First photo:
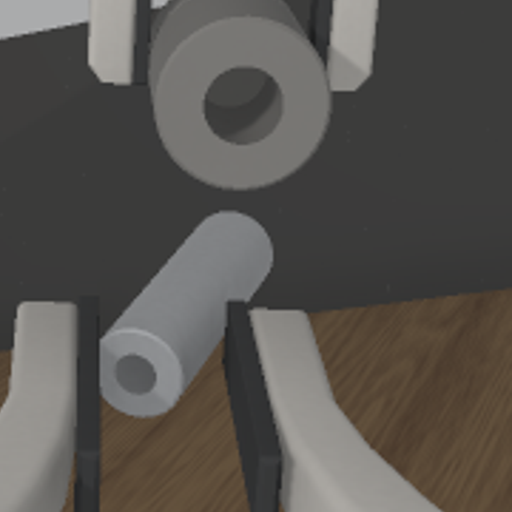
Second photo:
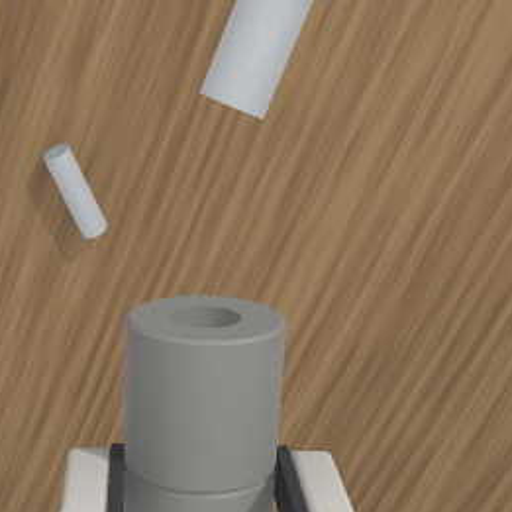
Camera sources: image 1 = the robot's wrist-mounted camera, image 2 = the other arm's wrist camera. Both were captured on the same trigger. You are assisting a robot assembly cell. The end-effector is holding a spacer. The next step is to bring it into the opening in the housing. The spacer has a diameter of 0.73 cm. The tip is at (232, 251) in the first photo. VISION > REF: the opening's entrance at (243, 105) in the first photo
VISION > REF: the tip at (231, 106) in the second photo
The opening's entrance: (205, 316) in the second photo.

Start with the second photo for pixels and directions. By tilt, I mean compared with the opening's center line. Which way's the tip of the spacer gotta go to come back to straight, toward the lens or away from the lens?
Away

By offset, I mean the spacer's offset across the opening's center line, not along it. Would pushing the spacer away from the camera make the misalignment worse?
Yes

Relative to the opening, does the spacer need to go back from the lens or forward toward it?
Forward toward the lens, 8.2 mm.

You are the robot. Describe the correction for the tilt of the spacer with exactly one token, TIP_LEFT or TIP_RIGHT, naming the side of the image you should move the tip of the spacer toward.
TIP_RIGHT

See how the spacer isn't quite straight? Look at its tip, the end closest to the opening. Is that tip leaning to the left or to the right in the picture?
Left
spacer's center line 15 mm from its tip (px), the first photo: (178, 319)
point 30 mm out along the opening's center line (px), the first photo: (276, 193)
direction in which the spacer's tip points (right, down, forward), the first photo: [0.36, -0.40, 0.84]
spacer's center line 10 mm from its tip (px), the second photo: (269, 12)
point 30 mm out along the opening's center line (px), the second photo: (218, 18)
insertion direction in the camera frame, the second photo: [-0.01, 0.91, 0.42]
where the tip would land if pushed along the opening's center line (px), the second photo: (222, 296)
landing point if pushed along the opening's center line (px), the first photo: (214, 184)
